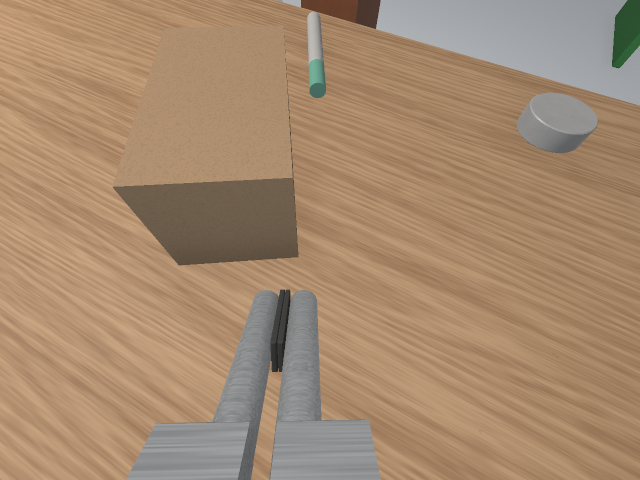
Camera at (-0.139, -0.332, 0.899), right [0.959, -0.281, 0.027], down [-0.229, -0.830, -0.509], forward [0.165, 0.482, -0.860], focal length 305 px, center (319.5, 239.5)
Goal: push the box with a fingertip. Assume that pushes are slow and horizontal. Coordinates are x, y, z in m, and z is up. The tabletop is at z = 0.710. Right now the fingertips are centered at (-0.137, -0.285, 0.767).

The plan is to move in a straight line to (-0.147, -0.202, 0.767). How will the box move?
It slides along with almost no turn.

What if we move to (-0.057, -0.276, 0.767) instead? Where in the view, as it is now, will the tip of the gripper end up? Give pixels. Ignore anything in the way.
(436, 243)

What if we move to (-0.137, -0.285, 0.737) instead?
(289, 320)

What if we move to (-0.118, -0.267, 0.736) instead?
(314, 282)

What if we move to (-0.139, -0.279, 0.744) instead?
(283, 308)

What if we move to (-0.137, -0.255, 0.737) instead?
(277, 271)

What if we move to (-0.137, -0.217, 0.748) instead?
(262, 209)

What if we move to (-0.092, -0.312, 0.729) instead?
(384, 350)

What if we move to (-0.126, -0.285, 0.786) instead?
(308, 278)
